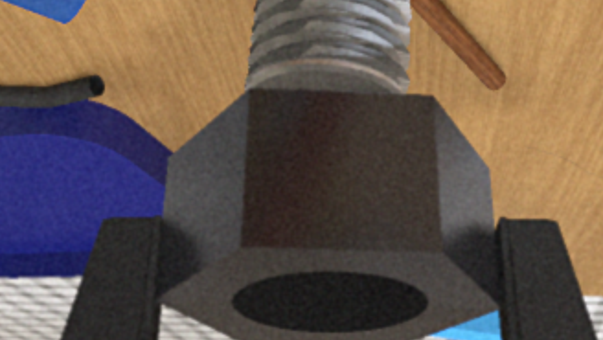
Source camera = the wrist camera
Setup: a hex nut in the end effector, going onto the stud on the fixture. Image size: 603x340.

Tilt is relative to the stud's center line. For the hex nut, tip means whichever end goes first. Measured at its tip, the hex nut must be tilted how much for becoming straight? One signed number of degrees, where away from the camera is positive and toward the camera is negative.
-4.0°
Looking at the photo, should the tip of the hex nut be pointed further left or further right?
It should be pointed further right.
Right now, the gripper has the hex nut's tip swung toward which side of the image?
Left
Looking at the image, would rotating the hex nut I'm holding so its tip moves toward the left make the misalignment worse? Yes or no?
Yes
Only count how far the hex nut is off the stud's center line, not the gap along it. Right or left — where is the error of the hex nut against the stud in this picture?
Right
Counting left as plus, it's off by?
-1.4 mm
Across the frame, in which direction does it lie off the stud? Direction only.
right
